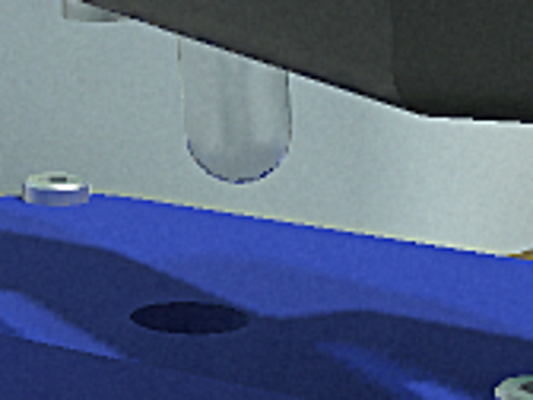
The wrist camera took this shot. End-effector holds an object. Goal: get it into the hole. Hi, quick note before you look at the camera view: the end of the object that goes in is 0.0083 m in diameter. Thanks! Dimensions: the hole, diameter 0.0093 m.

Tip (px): [242, 181]
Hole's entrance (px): [190, 317]

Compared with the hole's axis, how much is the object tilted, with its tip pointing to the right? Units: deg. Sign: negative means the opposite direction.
6

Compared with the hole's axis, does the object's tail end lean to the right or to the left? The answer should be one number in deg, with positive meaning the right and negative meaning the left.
-6

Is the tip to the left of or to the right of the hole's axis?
Right

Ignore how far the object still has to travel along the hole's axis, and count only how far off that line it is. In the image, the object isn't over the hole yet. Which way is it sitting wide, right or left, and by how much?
Right, 3.8 mm
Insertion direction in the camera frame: [-0.03, 1.00, -0.01]
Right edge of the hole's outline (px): [250, 319]
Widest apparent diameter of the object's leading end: 49 px
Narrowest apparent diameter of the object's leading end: 10 px
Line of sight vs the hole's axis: 75 degrees
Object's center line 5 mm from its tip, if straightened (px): [244, 115]
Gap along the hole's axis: 10.6 mm
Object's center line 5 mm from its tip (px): [237, 116]
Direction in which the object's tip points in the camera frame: [0.08, 1.00, -0.02]
